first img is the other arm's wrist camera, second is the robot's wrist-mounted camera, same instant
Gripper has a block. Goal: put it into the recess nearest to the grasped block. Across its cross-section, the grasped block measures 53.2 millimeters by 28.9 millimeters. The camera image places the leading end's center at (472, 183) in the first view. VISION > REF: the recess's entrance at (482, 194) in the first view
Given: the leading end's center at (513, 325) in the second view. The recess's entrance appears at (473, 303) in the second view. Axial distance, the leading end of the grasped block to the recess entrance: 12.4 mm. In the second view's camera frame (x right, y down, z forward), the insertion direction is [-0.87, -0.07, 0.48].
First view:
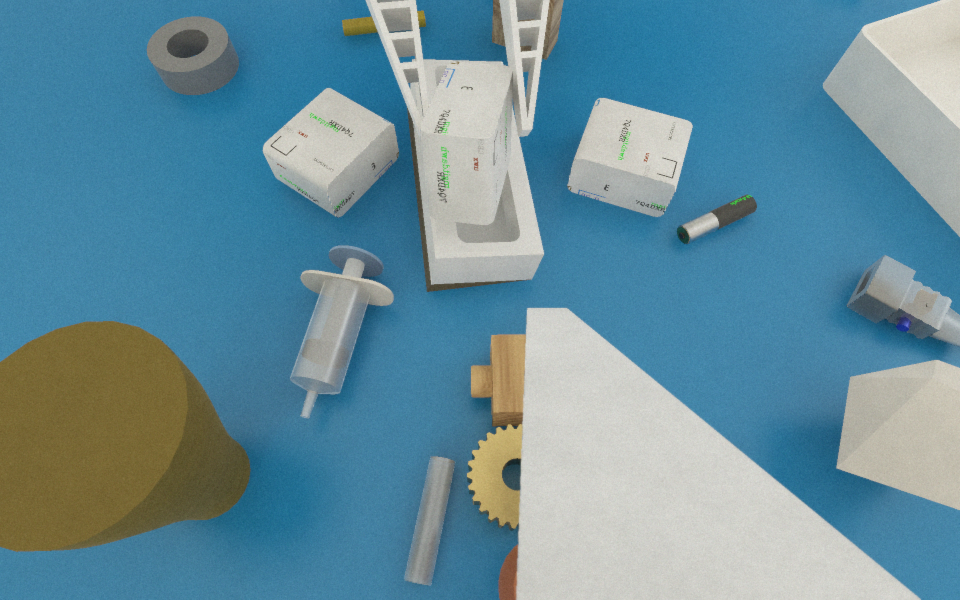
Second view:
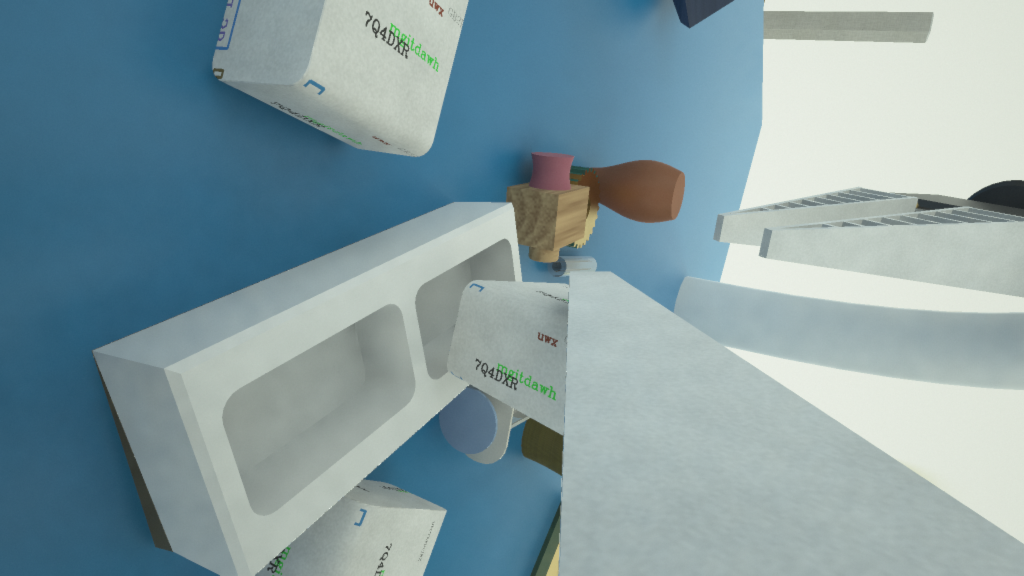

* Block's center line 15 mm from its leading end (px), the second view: (550, 340)
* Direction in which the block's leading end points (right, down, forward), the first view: [0.02, 0.63, 0.77]

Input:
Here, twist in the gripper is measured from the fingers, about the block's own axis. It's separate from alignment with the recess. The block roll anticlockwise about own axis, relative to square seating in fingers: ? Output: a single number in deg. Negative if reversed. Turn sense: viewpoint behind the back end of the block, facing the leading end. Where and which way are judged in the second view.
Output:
-20
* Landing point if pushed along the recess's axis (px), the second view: (481, 321)
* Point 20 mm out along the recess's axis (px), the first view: (489, 167)

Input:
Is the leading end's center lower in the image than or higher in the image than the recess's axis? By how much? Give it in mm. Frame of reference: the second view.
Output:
5.3 mm lower

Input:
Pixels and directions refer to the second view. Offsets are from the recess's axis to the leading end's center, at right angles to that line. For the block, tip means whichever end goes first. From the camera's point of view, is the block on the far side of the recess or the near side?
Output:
The far side
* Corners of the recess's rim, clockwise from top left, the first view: (445, 151), (504, 150), (521, 241), (458, 243)

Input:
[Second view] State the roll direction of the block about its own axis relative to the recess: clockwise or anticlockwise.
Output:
Clockwise

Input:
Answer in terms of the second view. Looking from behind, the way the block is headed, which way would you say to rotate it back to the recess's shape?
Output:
Counterclockwise.
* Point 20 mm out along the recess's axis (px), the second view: (528, 309)

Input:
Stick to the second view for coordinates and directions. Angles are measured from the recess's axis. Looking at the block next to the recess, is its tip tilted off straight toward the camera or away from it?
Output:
Its tip is tilted off away from the camera.

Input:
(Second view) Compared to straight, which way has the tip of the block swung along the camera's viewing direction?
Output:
Away from the camera
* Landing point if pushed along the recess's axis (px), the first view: (468, 199)

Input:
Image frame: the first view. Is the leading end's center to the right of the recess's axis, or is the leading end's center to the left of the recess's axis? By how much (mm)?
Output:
6.1 mm left

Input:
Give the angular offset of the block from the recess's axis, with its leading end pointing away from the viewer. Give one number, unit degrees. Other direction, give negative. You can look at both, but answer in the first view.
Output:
-11

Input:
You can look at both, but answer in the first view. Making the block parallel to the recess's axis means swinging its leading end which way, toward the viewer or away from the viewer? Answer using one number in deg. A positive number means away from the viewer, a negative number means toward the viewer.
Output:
+11
